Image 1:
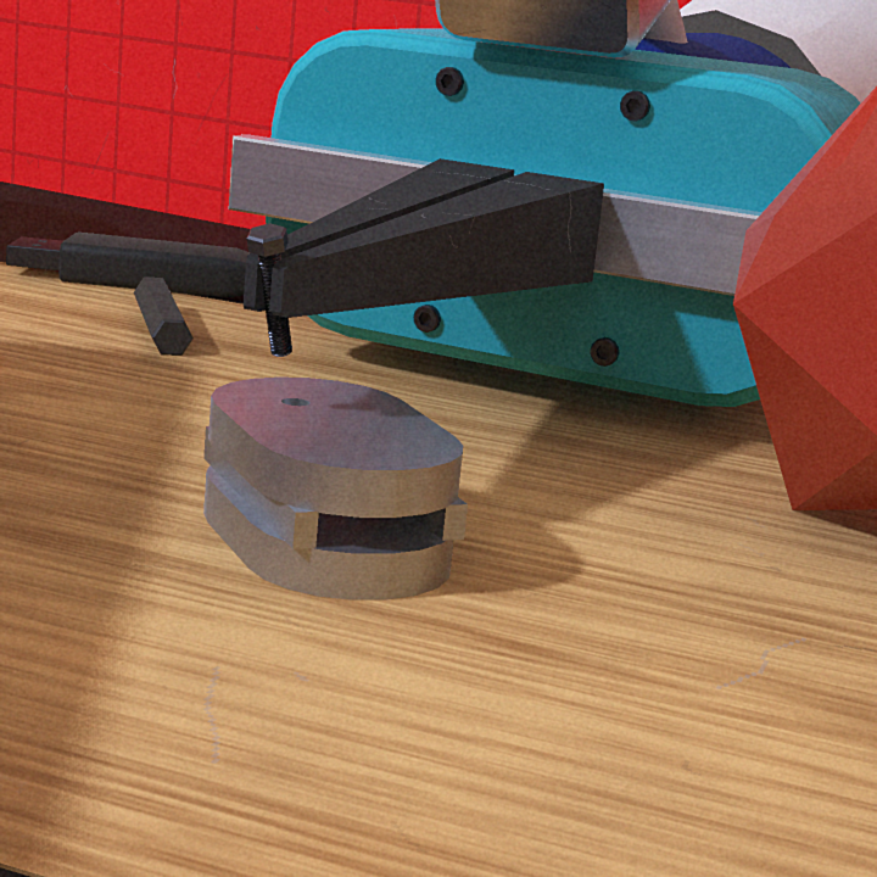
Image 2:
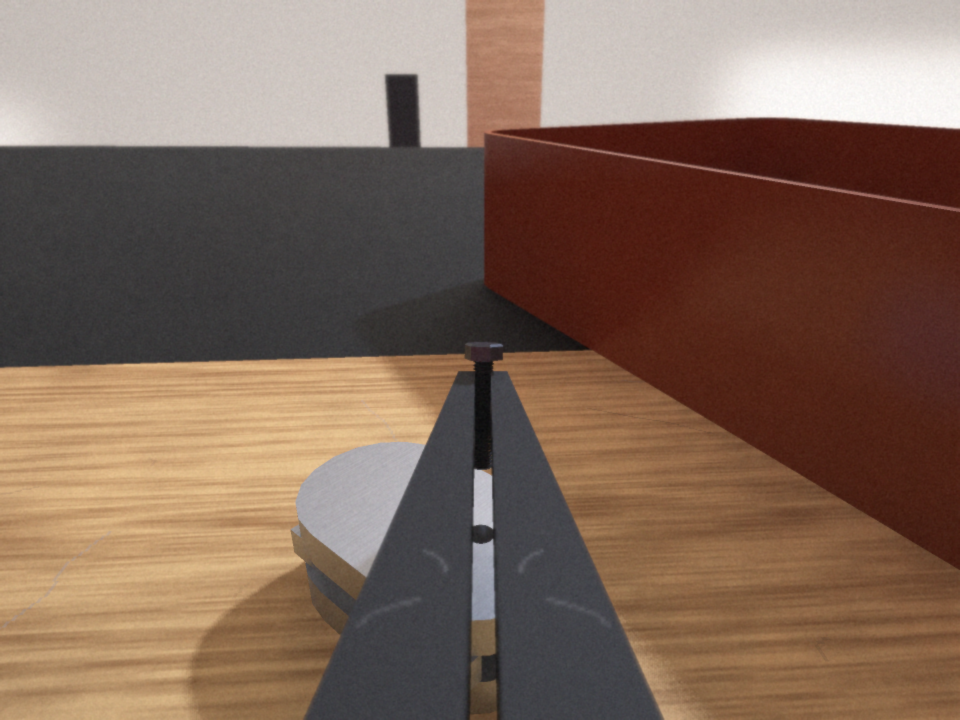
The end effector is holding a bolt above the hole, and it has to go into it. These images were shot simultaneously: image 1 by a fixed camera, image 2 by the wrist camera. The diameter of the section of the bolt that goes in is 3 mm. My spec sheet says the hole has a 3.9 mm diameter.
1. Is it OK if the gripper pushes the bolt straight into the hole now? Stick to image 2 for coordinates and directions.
Not yet. Tilt the bolt's rear end 19° towards the camera, pivoting on its tip. Move the bolt 4.8 mm towards the camera. Then slide it straight in.
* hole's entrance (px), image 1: (295, 402)
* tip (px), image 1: (281, 351)
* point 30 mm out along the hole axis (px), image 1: (312, 181)
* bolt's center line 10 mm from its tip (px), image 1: (273, 284)
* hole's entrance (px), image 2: (480, 534)
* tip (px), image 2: (481, 467)
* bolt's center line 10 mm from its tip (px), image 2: (482, 397)
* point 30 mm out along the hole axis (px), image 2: (479, 335)
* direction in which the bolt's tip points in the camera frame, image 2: [-0.02, 0.99, 0.11]
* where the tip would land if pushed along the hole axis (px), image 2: (481, 511)
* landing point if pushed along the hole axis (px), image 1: (277, 408)
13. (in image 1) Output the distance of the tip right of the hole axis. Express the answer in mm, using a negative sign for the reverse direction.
-2.4
